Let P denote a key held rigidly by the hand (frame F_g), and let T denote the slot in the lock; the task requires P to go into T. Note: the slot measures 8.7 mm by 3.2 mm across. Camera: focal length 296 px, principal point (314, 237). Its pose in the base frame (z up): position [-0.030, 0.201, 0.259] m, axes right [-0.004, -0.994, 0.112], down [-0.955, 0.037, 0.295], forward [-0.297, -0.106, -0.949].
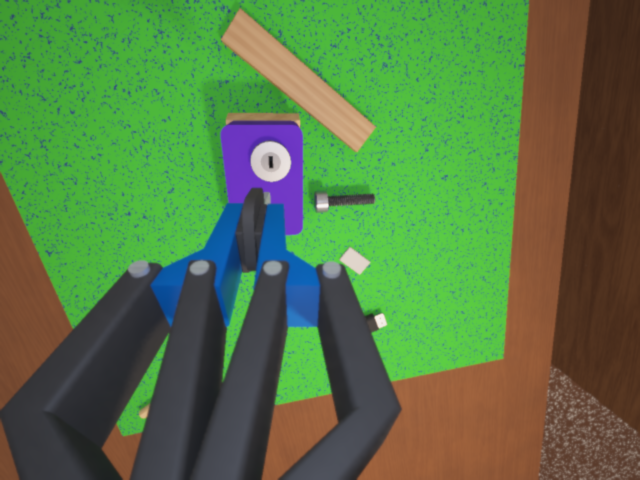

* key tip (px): (267, 198)
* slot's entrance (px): (270, 162)
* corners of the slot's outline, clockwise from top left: (268, 155), (272, 155), (273, 168), (268, 168)
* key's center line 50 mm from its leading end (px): (249, 242)
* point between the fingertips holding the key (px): (257, 223)
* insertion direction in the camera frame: [-0.11, -0.45, 0.89]
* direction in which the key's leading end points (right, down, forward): [-0.03, -0.40, 0.92]
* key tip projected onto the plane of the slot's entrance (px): (270, 162)
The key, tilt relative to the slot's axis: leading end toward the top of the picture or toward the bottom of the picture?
down
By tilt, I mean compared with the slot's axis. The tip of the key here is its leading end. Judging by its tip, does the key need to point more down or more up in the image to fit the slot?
up
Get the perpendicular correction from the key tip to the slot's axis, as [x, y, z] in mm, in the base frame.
[0.2, 0.0, 0.0]
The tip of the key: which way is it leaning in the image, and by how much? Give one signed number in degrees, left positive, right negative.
-5°
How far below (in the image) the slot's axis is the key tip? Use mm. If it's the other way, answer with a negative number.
0
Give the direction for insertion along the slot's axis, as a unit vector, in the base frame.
[0.17, 0.00, -0.99]
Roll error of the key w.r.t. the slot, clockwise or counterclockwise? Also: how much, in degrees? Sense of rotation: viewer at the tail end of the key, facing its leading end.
clockwise, 1 degree
